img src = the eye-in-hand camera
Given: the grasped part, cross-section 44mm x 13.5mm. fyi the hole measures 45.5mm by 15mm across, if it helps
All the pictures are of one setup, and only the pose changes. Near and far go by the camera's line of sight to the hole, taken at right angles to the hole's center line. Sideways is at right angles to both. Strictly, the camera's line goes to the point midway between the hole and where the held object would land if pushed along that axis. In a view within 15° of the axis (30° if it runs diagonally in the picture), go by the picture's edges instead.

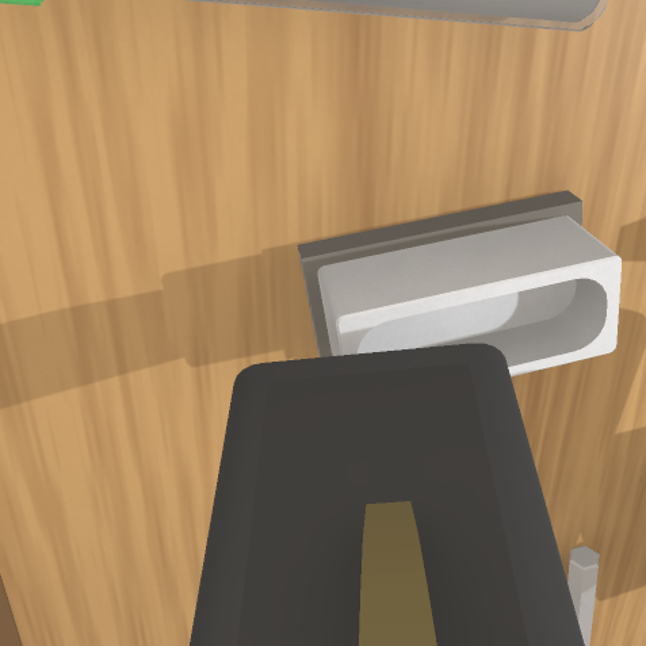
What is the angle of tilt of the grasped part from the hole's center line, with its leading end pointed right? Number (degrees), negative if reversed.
13
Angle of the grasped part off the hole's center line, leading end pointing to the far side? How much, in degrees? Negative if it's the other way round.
-3
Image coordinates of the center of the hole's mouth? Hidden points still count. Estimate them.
[486, 336]
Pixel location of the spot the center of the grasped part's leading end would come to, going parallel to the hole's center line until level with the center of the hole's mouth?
[364, 364]

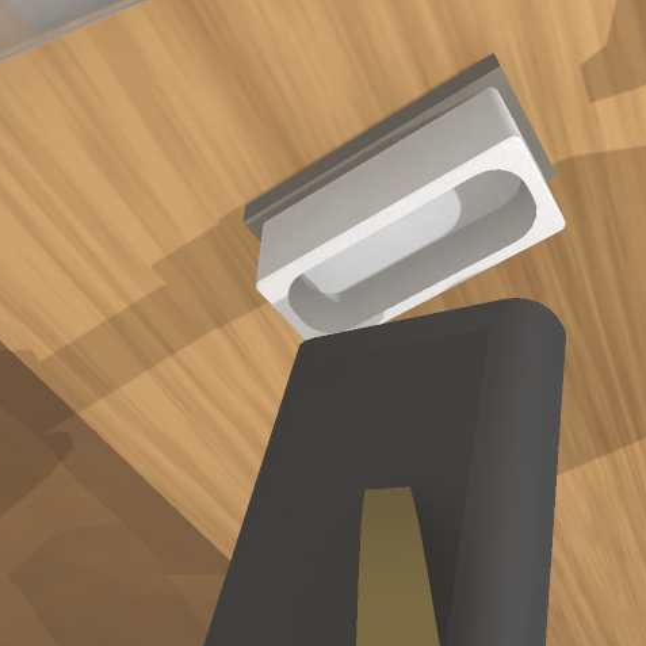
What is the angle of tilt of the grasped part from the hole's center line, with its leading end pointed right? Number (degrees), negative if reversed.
17
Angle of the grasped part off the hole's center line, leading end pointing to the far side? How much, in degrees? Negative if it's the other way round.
-13
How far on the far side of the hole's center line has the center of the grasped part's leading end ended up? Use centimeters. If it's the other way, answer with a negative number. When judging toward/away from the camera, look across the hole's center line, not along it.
0.32
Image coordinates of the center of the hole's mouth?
[408, 257]
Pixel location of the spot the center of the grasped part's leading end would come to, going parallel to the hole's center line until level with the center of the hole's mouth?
[410, 272]

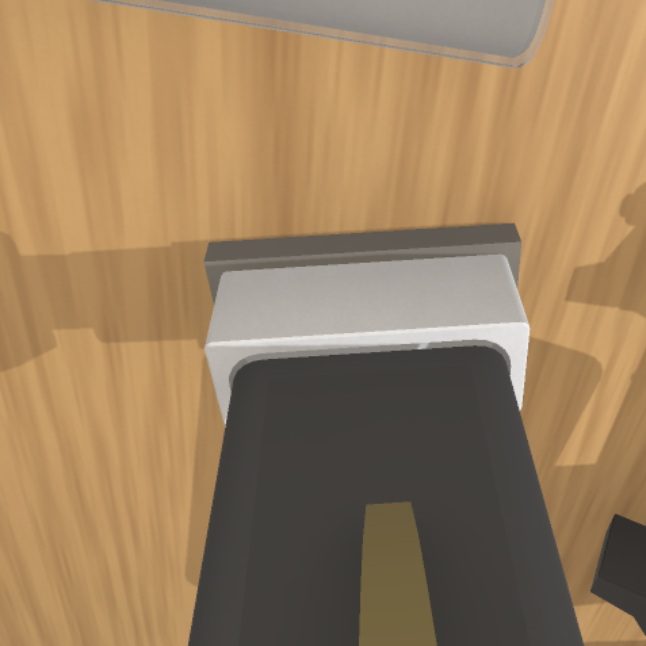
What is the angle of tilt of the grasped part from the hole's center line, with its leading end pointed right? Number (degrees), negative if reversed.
0
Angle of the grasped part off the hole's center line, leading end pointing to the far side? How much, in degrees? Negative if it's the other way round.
0
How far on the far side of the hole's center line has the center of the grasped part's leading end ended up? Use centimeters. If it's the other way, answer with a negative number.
0.00
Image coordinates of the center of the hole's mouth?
[371, 381]
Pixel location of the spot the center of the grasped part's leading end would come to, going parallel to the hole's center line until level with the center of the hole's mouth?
[371, 381]

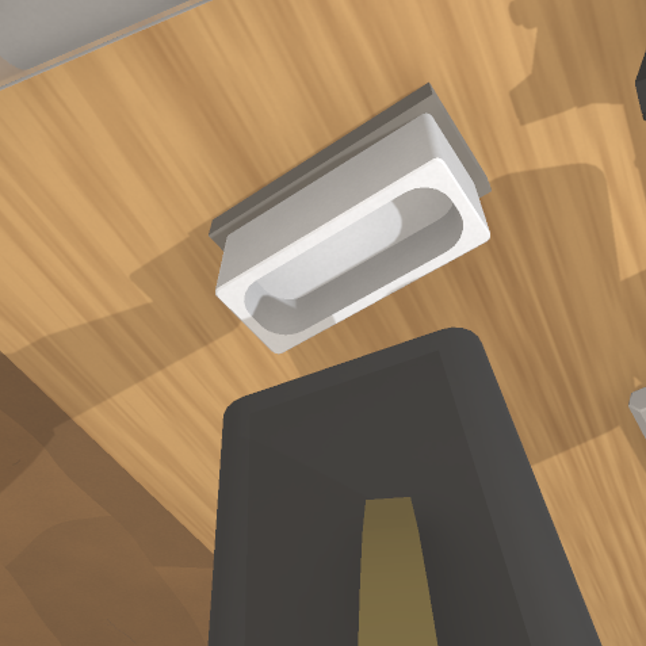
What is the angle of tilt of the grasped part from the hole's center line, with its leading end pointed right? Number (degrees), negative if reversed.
-4
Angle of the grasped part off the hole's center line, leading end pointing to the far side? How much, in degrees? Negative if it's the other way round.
2
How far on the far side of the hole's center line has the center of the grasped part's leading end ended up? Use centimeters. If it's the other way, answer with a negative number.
0.55
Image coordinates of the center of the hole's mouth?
[350, 266]
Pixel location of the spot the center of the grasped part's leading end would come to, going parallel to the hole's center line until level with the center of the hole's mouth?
[351, 289]
